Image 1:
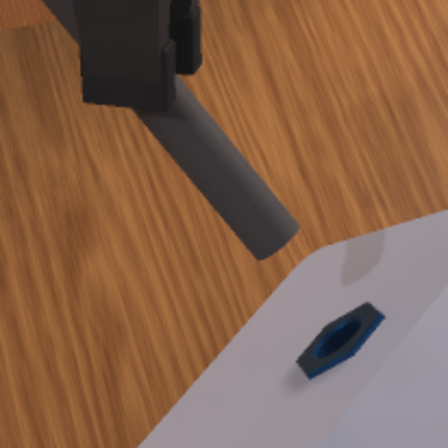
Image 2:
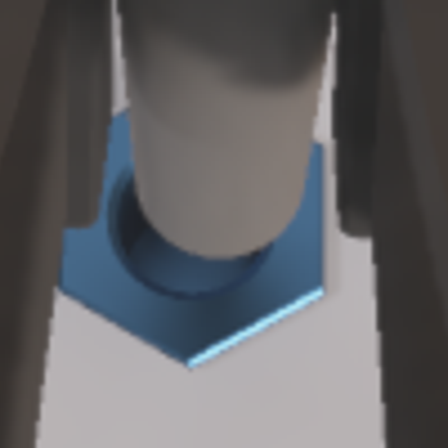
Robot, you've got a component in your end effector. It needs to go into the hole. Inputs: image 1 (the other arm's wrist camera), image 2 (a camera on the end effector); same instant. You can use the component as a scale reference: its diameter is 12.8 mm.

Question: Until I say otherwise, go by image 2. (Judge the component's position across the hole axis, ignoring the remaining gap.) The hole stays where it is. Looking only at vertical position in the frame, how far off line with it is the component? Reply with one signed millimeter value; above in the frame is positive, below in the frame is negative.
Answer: -2.7 mm
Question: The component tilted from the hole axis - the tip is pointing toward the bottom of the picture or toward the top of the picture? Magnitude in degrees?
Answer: 0°
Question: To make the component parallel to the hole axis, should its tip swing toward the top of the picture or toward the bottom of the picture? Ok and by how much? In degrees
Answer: 0°
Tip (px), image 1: [277, 242]
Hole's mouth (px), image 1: [337, 337]
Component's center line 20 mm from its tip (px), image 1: [224, 176]
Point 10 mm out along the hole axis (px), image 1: [311, 306]
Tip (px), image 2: [220, 175]
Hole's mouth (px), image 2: [192, 216]
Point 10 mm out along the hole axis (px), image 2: [192, 190]
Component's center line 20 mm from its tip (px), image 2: [222, 107]
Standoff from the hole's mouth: 27.0 mm
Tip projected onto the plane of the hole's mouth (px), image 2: [217, 246]
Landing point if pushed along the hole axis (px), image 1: [347, 327]
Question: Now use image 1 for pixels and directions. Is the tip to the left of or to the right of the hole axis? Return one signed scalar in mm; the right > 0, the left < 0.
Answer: +3.4
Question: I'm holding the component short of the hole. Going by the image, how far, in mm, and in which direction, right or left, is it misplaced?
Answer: 3.4 mm, right
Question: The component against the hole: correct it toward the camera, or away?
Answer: toward the camera
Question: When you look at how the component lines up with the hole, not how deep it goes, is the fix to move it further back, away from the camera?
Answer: No
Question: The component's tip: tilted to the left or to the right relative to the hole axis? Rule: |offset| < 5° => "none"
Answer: none
